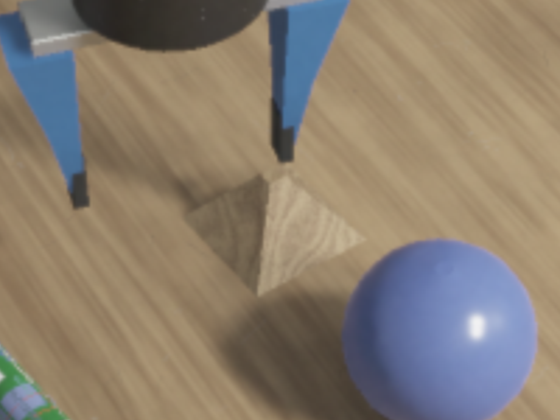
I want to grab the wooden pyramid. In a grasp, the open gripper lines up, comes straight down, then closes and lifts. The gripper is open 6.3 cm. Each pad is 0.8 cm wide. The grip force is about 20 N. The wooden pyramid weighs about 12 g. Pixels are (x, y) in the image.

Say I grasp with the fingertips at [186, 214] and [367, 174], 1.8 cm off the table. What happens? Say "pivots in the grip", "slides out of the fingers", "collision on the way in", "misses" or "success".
slides out of the fingers
